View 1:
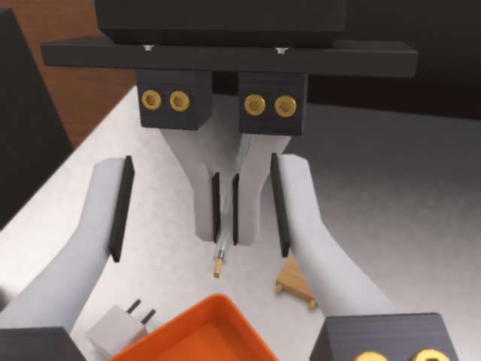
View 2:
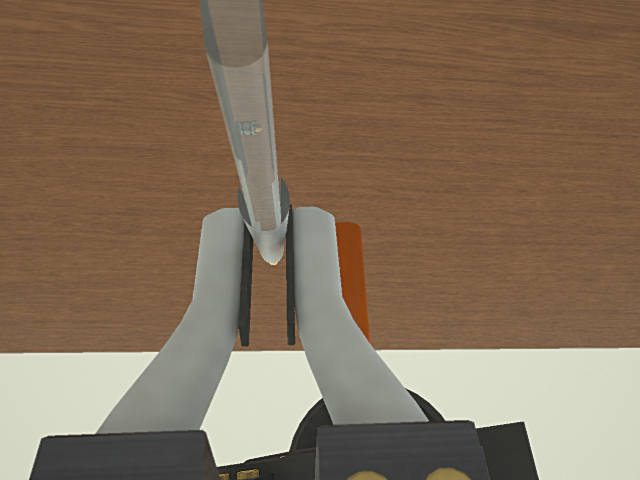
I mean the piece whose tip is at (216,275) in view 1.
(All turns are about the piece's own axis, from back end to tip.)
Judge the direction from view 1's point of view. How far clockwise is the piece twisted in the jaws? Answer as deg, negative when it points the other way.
5.9
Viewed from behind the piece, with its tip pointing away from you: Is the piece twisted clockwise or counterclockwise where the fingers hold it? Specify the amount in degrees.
counterclockwise, 5.9°
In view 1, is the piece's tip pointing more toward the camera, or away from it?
toward
